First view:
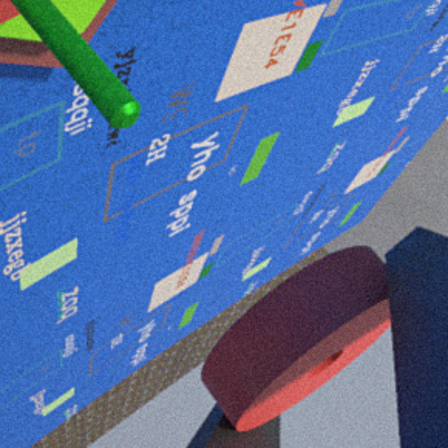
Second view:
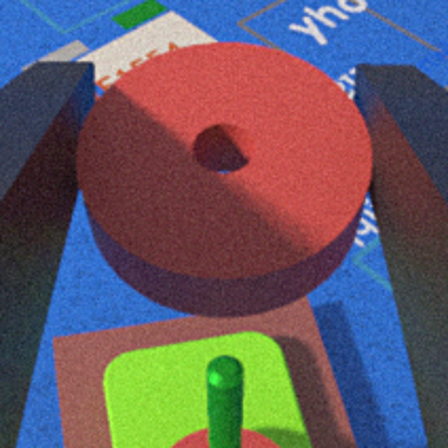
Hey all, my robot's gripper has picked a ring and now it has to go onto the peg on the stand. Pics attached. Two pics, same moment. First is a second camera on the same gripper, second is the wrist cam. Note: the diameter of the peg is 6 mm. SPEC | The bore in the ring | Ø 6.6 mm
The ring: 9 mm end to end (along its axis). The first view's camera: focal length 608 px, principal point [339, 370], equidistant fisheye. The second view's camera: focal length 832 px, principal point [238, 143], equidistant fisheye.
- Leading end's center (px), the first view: [288, 317]
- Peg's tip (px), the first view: [130, 120]
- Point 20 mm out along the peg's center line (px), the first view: [199, 204]
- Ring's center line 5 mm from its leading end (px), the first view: [309, 343]
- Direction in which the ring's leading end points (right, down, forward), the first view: [-0.61, -0.78, 0.14]
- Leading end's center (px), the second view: [224, 195]
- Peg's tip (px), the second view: [225, 367]
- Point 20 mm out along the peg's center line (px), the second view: [225, 293]
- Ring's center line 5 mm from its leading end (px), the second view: [224, 168]
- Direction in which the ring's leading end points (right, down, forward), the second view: [-0.01, 0.62, 0.79]
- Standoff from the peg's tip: 43 mm
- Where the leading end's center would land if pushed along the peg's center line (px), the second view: [224, 382]
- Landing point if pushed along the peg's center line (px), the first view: [122, 116]
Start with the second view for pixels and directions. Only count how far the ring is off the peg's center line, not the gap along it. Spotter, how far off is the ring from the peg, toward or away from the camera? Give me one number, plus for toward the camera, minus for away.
+3 mm
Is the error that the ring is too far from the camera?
No
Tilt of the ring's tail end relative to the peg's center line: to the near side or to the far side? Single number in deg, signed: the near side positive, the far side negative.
7.5
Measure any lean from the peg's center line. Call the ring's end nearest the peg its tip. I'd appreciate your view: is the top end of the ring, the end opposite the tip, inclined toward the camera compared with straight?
Yes
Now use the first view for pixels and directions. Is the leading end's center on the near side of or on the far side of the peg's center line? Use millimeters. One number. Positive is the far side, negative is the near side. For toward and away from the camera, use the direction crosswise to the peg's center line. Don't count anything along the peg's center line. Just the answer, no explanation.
-3
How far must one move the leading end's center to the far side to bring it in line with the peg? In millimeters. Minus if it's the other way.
3
